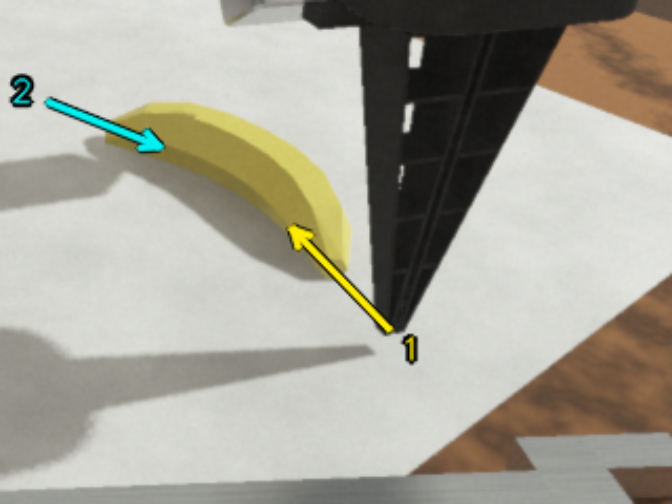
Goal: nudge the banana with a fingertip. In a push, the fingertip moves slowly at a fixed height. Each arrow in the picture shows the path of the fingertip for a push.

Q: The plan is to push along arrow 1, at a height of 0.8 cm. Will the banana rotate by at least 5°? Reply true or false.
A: false
